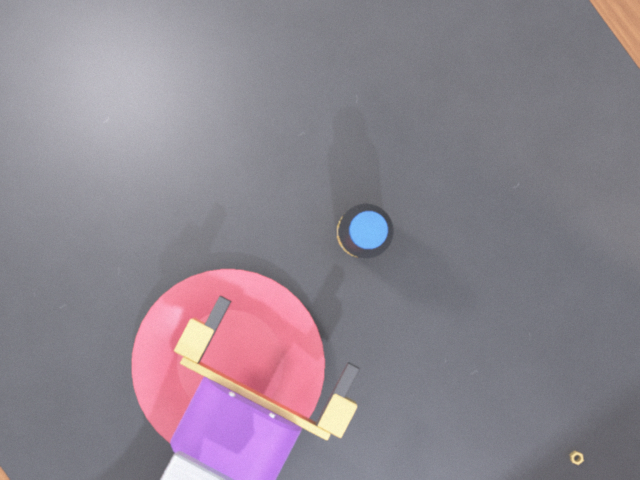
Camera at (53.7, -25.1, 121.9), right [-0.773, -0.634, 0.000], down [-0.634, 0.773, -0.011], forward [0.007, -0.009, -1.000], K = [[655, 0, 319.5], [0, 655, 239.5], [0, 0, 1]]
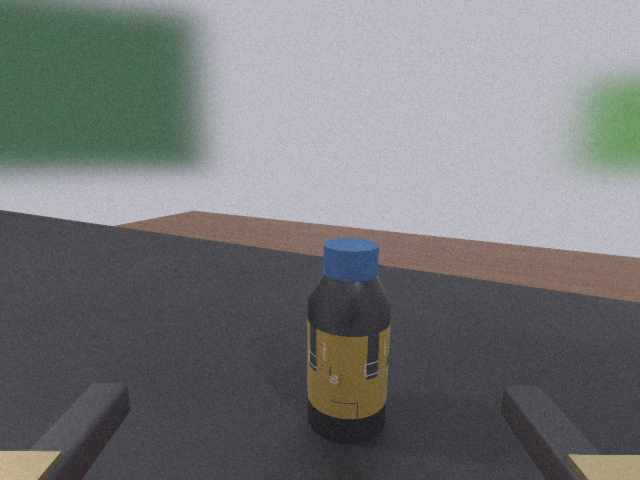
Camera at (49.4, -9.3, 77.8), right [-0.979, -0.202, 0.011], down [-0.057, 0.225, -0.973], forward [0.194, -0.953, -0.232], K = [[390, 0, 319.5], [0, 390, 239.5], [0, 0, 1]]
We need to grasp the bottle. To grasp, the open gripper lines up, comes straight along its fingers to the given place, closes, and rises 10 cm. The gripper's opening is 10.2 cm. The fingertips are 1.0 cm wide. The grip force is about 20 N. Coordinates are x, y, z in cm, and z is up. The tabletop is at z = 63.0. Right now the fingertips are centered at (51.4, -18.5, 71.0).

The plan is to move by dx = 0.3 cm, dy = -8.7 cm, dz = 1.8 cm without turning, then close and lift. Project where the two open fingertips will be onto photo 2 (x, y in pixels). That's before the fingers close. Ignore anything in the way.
(241, 252) and (454, 254)

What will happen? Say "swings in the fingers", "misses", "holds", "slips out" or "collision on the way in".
slips out
